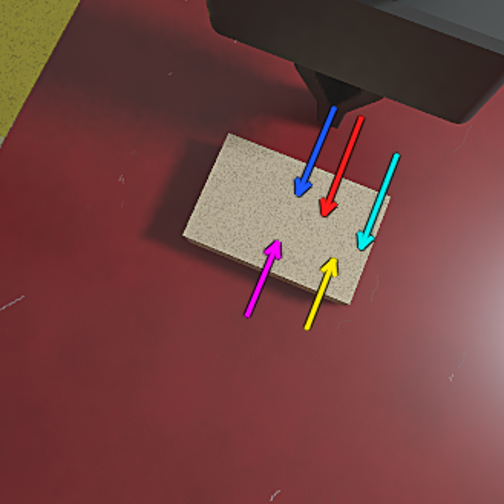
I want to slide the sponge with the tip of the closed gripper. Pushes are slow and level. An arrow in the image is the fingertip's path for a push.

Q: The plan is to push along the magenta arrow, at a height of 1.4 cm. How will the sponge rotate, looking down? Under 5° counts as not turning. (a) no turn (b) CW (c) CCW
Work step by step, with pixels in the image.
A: The push goes from (247, 315) to (277, 243).
In the image, it goes mostly up.
The center of mass is at (286, 220).
The push's line passes through the center of mass.
Pushing up, through the center of mass, slides it with almost no turn.
Answer: a
